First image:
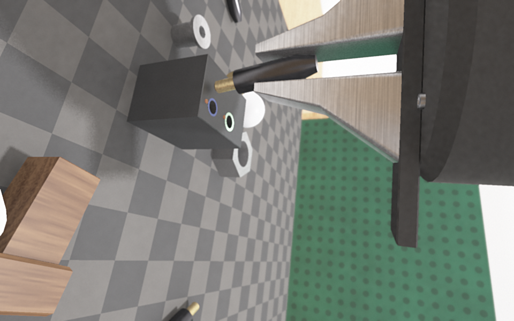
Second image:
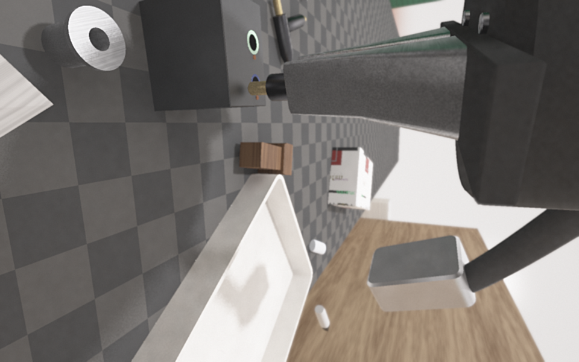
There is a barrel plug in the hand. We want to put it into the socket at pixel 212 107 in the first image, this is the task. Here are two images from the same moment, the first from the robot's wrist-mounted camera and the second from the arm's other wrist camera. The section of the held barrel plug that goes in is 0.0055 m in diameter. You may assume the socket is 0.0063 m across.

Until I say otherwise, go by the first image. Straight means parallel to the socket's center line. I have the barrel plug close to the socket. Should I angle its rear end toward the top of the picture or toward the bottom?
Bottom
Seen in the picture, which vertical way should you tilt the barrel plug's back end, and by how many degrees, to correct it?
Down, 6°
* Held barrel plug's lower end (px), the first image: [216, 87]
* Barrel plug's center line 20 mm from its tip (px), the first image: [257, 77]
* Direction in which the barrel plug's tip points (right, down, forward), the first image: [-0.92, 0.11, 0.37]
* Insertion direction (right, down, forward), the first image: [-0.93, 0.00, 0.37]
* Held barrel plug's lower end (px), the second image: [250, 88]
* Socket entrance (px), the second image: [255, 83]
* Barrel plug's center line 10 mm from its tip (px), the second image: [270, 87]
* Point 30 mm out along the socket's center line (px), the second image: [320, 78]
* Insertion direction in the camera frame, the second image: [-0.92, -0.05, 0.39]
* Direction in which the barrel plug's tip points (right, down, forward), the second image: [-0.87, -0.10, 0.48]
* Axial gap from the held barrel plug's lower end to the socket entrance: 2 mm
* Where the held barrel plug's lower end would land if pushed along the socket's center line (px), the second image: [246, 89]
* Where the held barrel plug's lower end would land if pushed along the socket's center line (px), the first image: [212, 87]
